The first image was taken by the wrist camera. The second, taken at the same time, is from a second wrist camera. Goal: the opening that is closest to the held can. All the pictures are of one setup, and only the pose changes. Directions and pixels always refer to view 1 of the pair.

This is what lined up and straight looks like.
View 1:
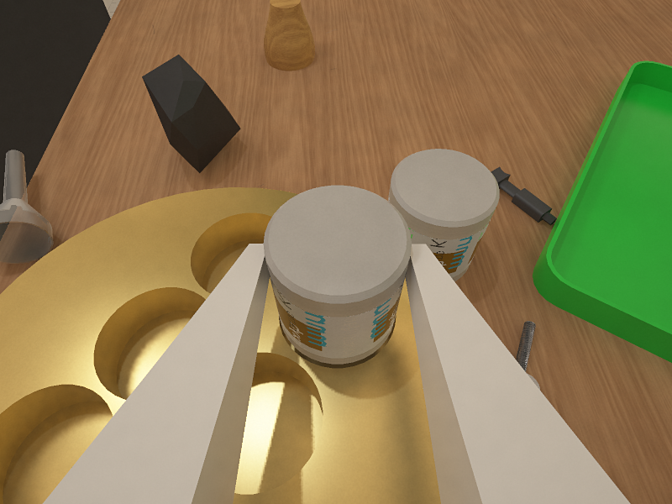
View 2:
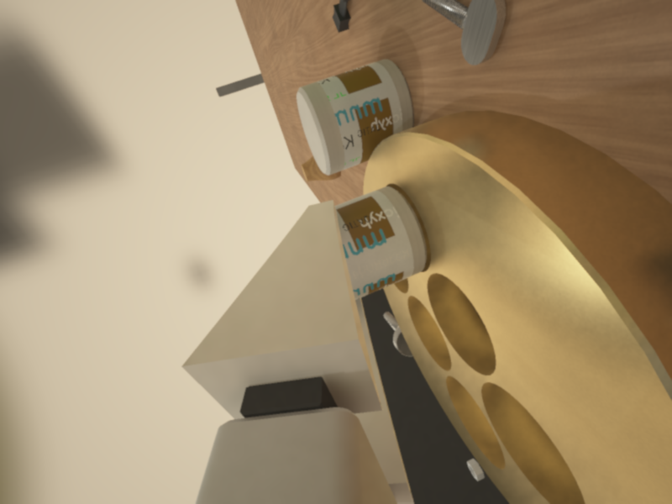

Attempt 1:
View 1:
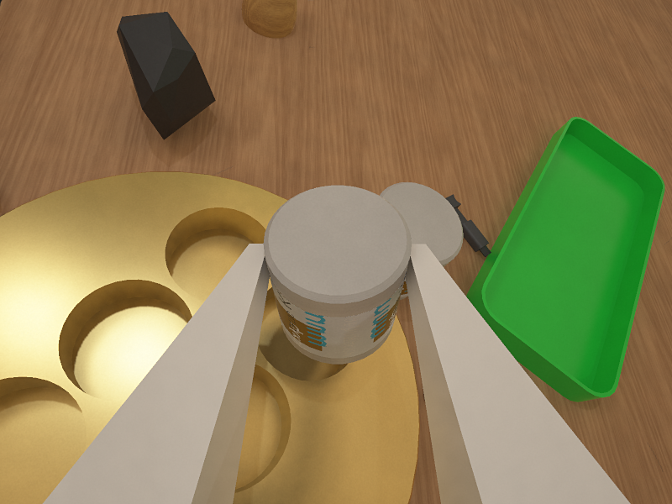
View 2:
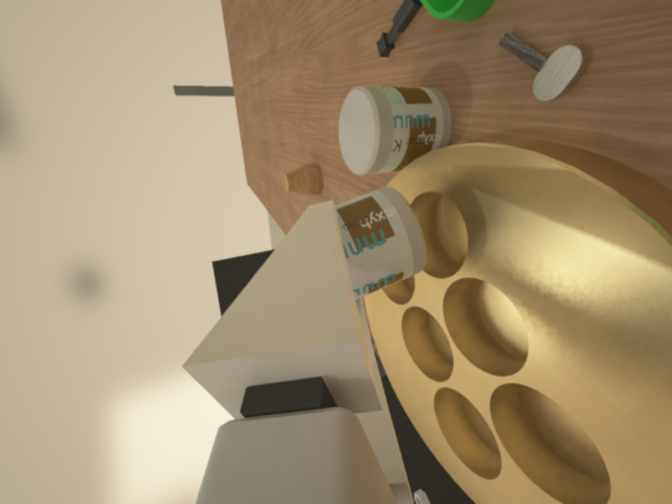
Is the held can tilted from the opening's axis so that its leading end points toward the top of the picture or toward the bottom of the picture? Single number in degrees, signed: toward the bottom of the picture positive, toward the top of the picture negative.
8.1
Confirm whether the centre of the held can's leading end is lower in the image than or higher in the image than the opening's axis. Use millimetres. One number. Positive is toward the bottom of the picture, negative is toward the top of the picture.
-1.0
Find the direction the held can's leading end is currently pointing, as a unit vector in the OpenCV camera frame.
[0.00, 0.58, 0.81]
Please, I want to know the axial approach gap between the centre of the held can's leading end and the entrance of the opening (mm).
22.8
